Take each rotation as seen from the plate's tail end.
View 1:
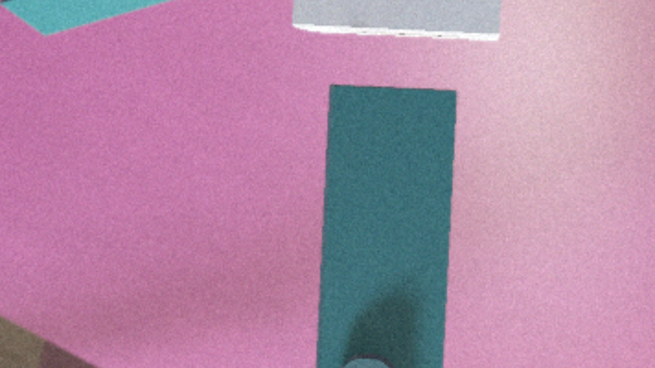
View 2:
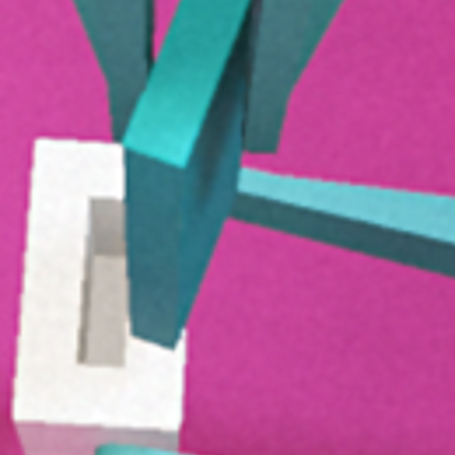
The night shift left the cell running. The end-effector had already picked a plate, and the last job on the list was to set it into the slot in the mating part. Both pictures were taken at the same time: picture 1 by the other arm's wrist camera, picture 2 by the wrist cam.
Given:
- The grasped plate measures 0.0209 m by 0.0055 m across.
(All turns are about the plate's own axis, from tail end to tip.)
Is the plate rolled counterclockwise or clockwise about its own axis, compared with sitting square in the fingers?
clockwise
